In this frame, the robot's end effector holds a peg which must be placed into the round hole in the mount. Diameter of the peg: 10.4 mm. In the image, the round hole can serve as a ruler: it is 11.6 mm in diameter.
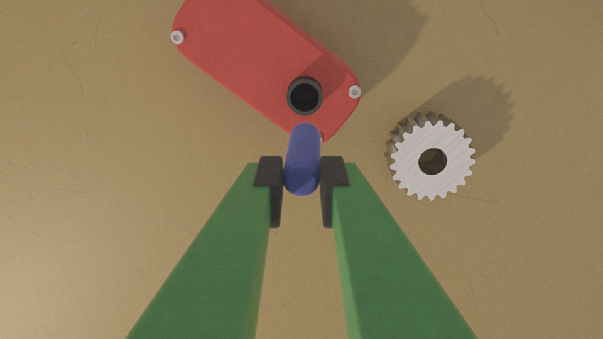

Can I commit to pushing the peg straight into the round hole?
Not yet. Move the peg 0.6 mm to the left and 6.6 mm toward the top of the picture. Then push it straight in.
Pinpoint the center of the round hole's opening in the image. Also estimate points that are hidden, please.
(304, 97)
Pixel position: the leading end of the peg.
(305, 136)
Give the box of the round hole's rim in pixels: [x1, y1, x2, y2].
[290, 83, 319, 111]
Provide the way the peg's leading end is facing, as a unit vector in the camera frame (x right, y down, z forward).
[0.04, -0.38, 0.93]
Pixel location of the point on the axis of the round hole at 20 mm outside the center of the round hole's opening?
(304, 109)
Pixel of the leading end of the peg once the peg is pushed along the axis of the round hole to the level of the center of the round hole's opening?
(306, 113)
